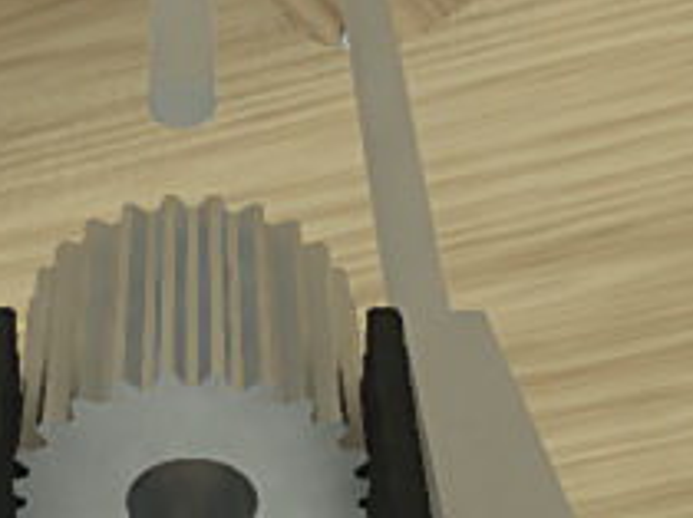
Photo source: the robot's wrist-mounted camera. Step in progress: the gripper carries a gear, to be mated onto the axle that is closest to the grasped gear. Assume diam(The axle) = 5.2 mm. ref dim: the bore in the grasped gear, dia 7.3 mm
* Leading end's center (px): [192, 317]
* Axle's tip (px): [181, 108]
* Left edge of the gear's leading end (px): [45, 316]
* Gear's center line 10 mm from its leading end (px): [192, 459]
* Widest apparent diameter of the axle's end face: 53 px
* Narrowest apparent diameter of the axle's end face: 41 px
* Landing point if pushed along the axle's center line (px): [192, 114]
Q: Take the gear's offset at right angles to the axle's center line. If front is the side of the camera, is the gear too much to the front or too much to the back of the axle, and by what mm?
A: Too much to the back, 0.6 mm.
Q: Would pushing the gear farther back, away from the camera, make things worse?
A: Yes
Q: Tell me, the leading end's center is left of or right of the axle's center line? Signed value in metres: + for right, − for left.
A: 0.0008
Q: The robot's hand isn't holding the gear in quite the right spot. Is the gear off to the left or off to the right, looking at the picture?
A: It's off to the right.
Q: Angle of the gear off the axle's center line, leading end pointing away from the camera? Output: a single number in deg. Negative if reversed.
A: 0
